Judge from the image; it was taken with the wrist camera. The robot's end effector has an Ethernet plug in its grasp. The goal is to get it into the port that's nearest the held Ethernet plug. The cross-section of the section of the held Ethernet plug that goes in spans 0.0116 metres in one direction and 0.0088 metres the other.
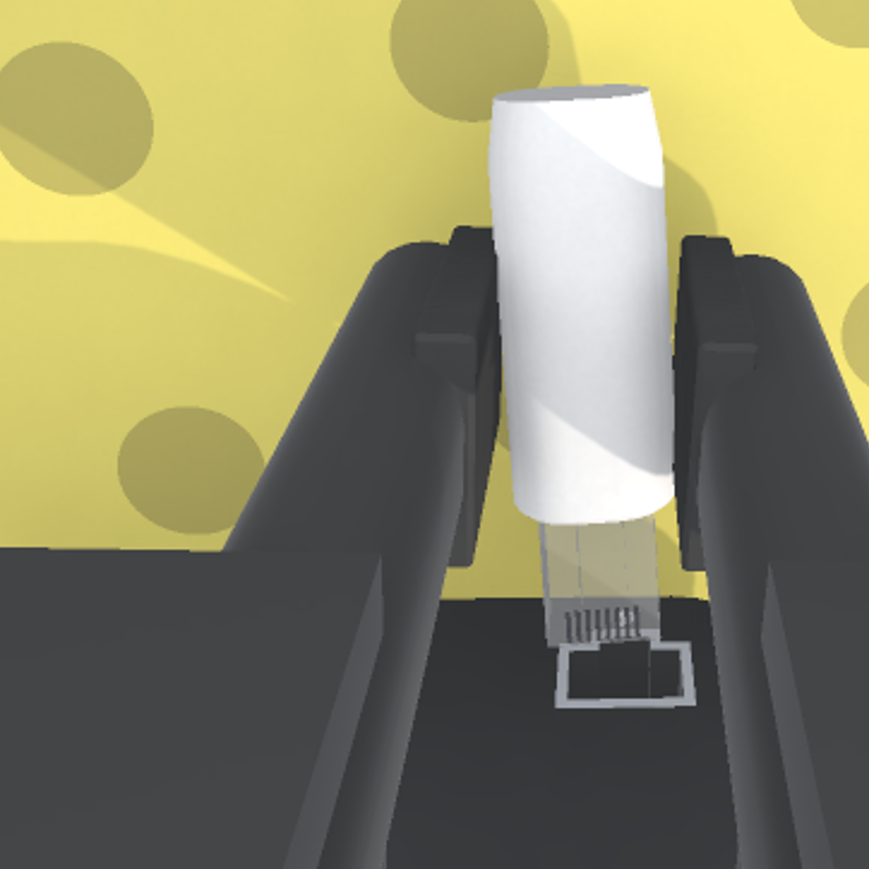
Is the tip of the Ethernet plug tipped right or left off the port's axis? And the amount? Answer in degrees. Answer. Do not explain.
4° right

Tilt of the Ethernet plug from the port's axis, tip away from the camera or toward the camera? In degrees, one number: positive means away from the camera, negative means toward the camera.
-5

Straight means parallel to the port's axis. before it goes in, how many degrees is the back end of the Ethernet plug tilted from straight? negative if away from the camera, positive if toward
-5°
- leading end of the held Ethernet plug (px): (604, 625)
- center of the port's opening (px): (625, 673)

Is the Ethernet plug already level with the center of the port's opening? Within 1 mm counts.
no
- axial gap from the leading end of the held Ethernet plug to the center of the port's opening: 7 mm
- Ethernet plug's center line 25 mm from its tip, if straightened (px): (608, 410)
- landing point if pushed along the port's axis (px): (603, 677)
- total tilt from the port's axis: 7°
